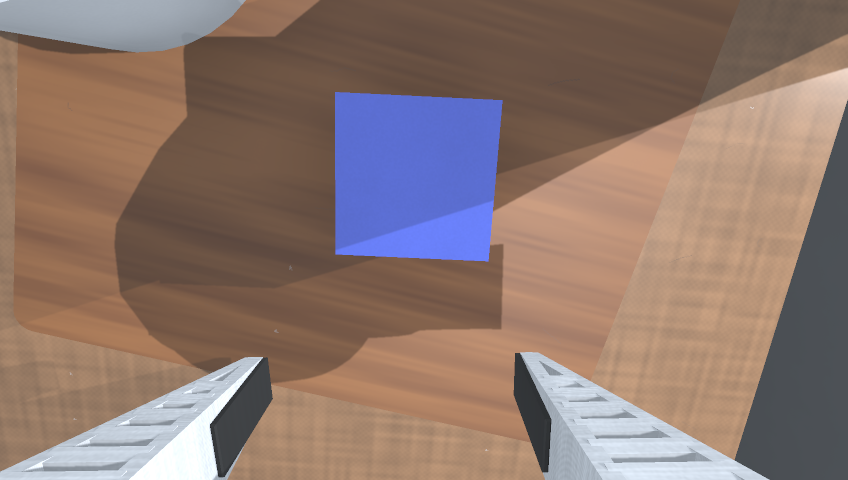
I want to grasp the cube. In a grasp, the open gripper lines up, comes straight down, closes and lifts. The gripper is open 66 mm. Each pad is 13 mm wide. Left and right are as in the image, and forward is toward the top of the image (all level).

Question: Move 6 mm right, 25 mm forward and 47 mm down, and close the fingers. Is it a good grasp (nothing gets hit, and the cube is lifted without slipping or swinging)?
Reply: Yes.
